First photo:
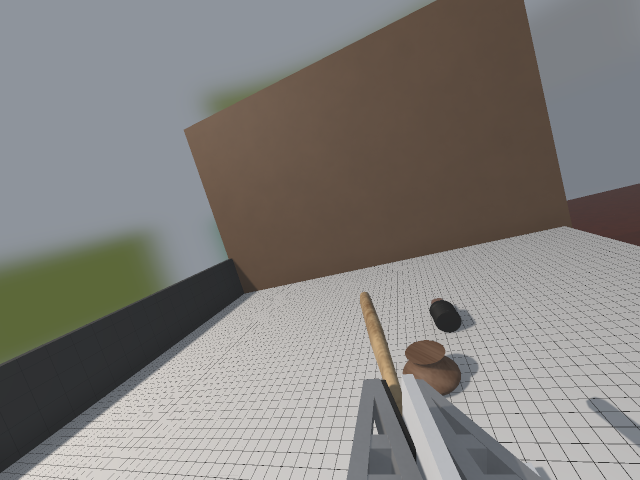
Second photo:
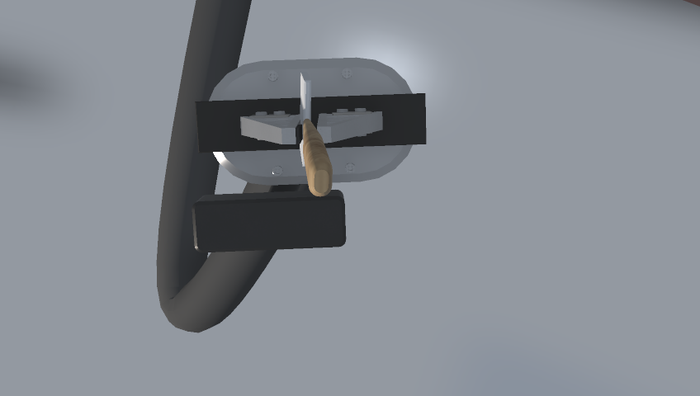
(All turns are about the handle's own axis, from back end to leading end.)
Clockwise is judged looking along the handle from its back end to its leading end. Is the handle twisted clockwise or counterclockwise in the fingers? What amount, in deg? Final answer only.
counterclockwise, 4°
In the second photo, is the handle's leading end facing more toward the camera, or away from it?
toward
